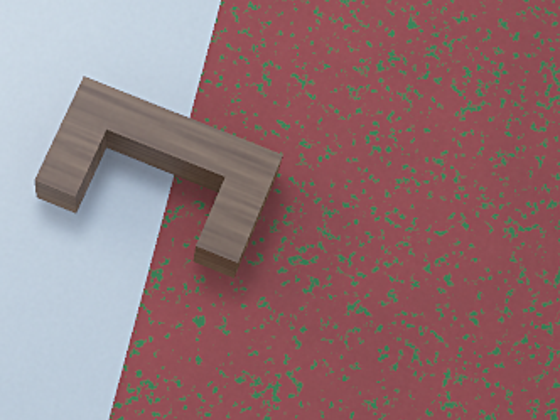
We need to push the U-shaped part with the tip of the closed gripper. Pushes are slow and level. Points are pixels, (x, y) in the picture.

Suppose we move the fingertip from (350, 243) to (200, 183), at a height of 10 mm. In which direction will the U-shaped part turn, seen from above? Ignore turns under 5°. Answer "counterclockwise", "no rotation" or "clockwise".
no rotation
